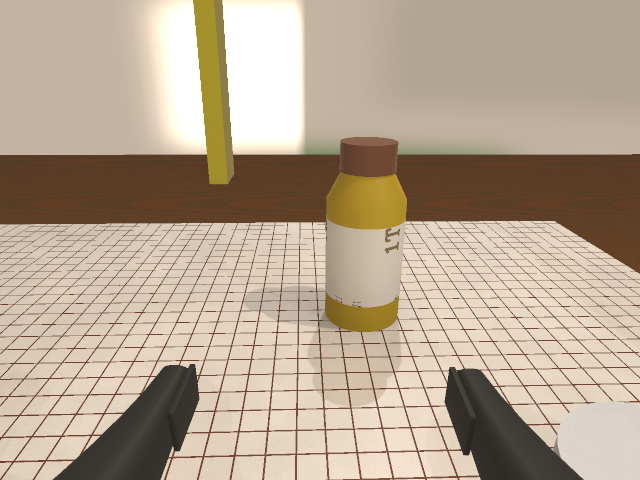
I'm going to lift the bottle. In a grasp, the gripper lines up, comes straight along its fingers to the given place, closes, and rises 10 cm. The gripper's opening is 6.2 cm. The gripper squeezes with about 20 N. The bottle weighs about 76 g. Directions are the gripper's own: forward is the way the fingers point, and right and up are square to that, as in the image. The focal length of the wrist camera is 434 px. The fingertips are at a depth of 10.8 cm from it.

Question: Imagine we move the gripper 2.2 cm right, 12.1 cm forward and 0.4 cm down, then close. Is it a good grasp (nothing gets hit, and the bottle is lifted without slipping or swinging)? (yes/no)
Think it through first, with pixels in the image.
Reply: Open fingertips: [304, 229] and [426, 230]
Their height above the table: 5.2 cm
Way in: clear.
The fingers overlap it by 1.5 cm from their tips.
Width at the pads: 3.8 cm
Once gripped, the pads press on it about 15° from head-on.
Weight: about 76 g
Center of mass: [364, 242]
The pads can hold that.
Answer: yes

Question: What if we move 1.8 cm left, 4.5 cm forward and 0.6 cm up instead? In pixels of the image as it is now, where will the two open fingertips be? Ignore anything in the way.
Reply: [180, 278] and [361, 280]

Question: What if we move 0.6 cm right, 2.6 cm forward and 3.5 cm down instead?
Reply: [248, 413] and [433, 415]

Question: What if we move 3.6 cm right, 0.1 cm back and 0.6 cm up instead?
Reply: [341, 363] and [598, 366]
